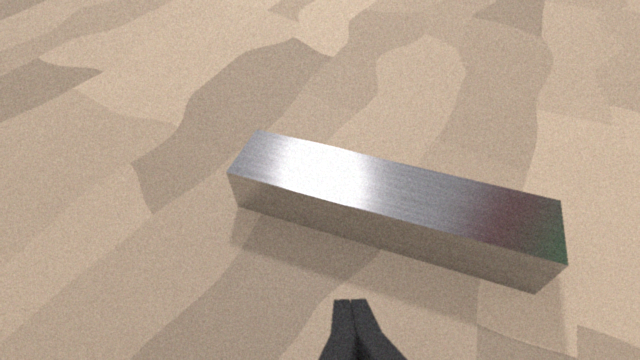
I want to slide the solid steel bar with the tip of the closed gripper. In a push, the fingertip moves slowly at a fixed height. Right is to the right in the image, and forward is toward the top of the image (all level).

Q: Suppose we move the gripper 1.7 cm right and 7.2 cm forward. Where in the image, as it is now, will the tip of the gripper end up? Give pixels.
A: (373, 177)

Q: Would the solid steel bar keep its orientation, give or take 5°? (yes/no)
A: no

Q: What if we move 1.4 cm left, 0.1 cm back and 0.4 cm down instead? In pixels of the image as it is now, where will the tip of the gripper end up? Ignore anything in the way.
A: (316, 322)
